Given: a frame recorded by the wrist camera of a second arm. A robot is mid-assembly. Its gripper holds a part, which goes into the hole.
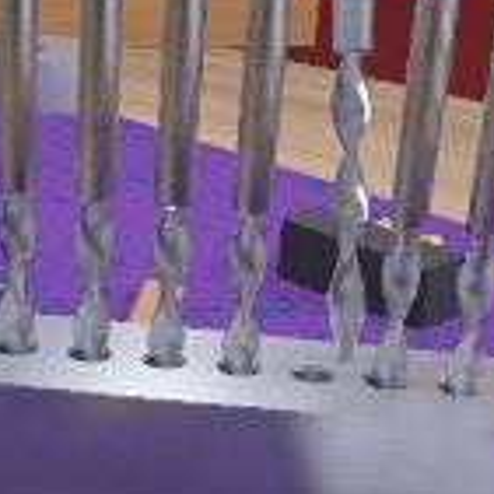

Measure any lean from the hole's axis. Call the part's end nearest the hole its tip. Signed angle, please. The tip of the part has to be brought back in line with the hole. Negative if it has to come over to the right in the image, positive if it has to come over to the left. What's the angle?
5°
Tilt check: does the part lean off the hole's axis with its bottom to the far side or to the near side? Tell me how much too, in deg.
Near side, 20°
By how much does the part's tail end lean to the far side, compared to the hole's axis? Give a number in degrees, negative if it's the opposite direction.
20
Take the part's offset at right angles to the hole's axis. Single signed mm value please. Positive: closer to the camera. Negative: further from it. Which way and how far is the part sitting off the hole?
2
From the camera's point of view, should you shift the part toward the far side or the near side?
The far side
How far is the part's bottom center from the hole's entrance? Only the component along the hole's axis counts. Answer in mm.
3 mm
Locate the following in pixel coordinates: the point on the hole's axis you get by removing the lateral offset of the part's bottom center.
[315, 353]
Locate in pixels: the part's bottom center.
[345, 362]
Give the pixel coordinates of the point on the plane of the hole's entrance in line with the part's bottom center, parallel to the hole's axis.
[342, 383]
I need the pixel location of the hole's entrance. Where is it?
[312, 373]
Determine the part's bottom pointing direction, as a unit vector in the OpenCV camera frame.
[-0.02, 0.99, 0.12]
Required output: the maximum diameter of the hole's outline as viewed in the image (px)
40 px
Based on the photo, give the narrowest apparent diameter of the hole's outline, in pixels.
16 px
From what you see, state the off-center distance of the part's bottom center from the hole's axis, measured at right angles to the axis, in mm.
5 mm
